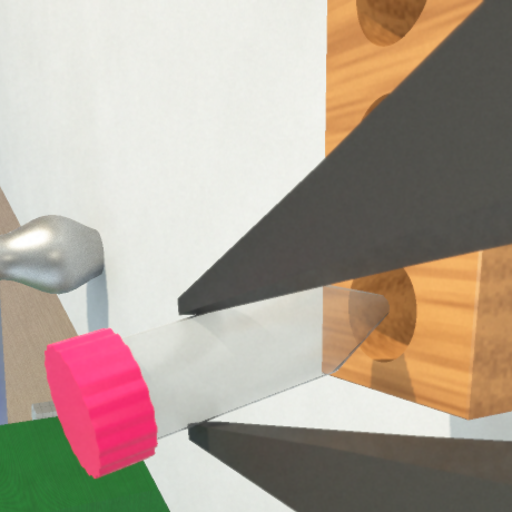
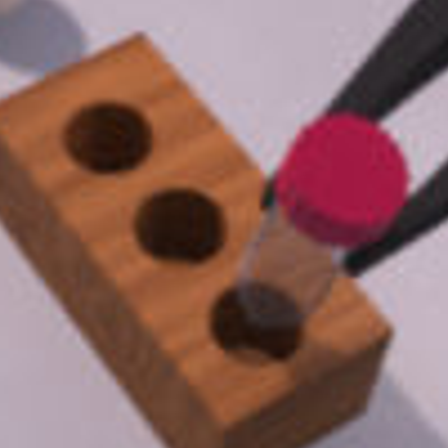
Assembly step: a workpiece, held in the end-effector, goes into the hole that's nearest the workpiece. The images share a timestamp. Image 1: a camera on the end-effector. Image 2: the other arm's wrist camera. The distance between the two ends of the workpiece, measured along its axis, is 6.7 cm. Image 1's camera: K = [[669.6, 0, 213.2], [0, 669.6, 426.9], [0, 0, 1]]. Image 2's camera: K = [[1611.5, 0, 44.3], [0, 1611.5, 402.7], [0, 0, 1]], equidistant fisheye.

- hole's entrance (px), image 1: (380, 309)
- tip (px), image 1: (381, 305)
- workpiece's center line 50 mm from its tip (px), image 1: (162, 381)
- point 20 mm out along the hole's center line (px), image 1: (297, 318)
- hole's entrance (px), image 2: (257, 323)
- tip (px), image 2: (259, 316)
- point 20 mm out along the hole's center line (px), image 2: (268, 273)
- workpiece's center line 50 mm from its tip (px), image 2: (324, 210)
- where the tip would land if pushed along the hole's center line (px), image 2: (258, 317)
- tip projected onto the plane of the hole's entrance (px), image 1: (383, 305)
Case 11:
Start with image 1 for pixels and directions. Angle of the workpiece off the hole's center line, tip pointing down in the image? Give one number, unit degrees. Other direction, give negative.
-10
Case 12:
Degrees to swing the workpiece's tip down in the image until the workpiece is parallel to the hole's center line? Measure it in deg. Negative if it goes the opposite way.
10
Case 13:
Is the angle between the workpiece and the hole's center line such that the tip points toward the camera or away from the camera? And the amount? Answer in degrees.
away, 1°
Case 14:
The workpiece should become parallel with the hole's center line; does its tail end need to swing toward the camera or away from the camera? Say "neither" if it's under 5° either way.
neither
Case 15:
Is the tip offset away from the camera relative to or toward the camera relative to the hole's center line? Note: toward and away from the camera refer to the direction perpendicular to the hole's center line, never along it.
toward
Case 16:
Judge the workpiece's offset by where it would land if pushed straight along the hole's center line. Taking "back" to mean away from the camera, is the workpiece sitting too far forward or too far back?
too far forward
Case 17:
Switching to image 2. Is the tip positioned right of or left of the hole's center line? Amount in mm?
0.0 mm
